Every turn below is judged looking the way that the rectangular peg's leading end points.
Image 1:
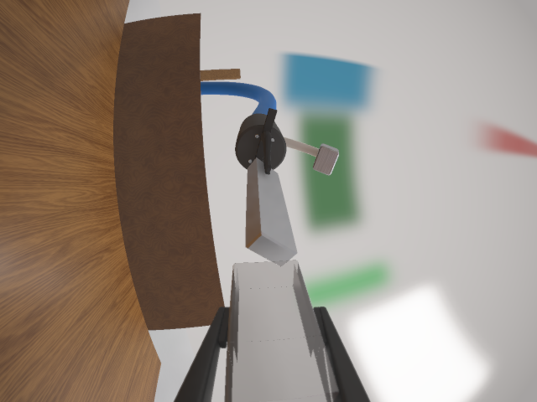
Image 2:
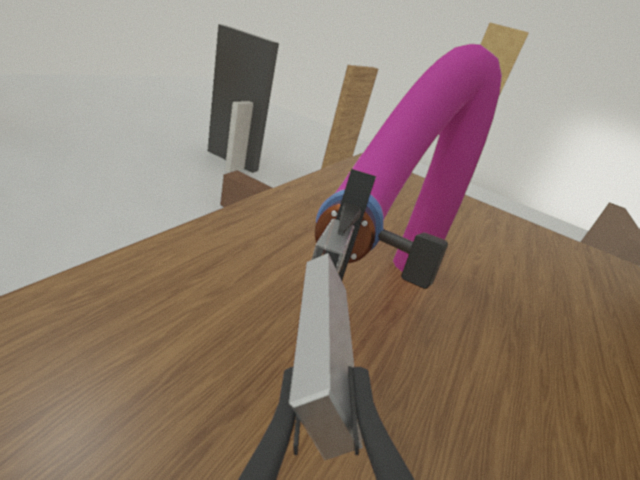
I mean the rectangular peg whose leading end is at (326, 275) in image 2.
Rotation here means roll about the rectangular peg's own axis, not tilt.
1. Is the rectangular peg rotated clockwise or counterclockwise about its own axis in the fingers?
counterclockwise
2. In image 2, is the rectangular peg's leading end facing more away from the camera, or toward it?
away
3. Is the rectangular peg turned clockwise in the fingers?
no
